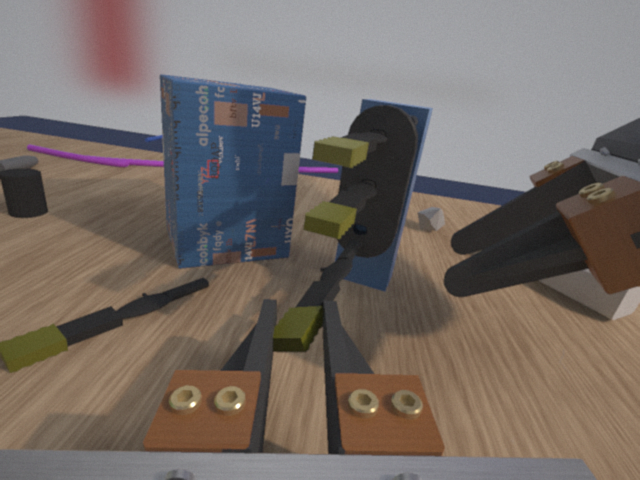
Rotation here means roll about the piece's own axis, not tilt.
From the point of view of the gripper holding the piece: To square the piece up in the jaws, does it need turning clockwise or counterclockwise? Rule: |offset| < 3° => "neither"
clockwise
